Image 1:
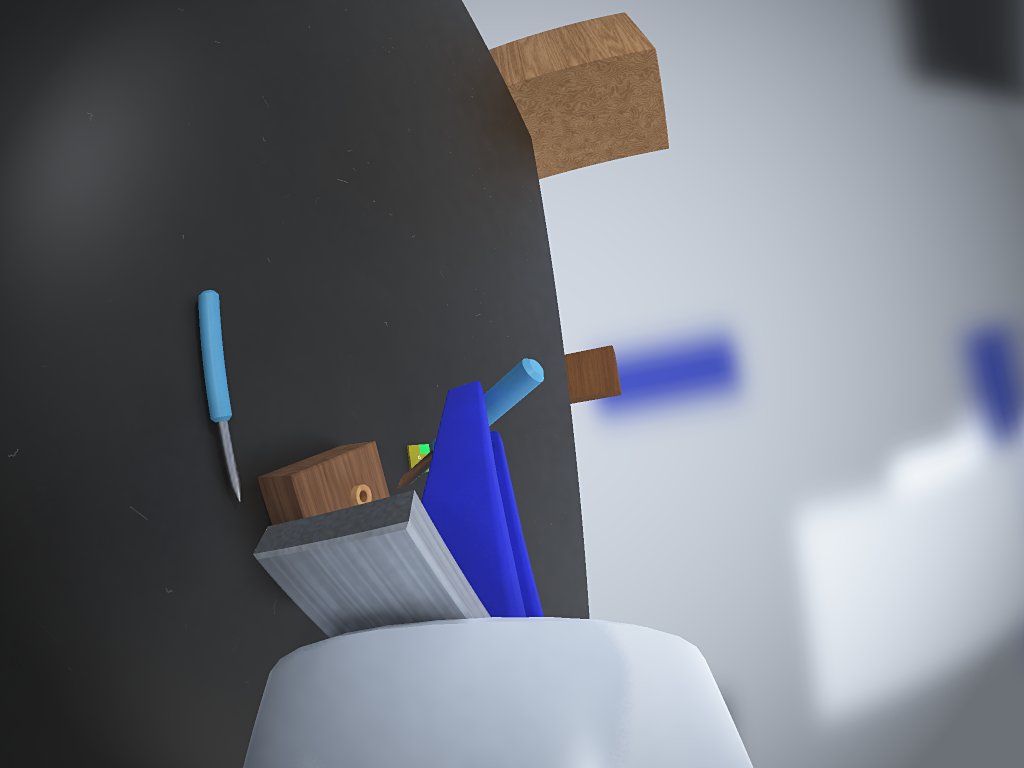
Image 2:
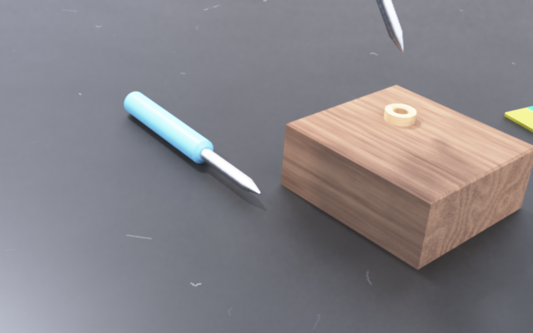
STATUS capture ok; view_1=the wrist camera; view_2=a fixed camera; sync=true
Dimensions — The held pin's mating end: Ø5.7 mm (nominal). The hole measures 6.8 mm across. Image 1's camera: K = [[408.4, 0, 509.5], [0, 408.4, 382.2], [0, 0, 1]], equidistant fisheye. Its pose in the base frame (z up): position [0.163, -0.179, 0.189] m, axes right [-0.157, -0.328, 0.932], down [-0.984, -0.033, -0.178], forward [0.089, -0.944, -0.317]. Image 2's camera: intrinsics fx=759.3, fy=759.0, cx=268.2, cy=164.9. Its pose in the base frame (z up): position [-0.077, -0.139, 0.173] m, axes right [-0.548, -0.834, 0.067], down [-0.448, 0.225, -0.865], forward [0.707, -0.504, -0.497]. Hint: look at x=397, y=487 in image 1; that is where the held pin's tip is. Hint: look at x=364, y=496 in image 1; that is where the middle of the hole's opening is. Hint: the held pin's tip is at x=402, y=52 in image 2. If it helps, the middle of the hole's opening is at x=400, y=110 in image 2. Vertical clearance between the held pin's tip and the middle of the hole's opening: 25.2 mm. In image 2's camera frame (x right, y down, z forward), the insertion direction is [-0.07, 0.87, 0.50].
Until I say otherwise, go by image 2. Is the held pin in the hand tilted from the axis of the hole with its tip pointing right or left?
Right
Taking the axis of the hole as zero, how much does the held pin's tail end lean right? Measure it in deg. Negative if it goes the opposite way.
-29
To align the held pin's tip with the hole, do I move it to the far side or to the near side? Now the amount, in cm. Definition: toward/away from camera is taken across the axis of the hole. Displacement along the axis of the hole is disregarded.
0.22 cm to the near side
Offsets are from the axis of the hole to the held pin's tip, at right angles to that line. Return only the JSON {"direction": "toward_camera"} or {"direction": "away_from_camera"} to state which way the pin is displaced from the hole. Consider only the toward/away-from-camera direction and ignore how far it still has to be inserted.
{"direction": "away_from_camera"}
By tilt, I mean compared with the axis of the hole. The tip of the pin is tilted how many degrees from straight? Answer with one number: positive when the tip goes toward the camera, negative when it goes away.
+8°
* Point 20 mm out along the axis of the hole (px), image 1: x=392, y=495
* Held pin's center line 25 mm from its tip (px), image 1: x=422, y=466
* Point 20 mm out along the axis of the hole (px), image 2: x=408, y=67
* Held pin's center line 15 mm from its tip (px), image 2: x=390, y=18
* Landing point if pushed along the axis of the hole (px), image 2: x=393, y=107
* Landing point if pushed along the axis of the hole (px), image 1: x=362, y=489
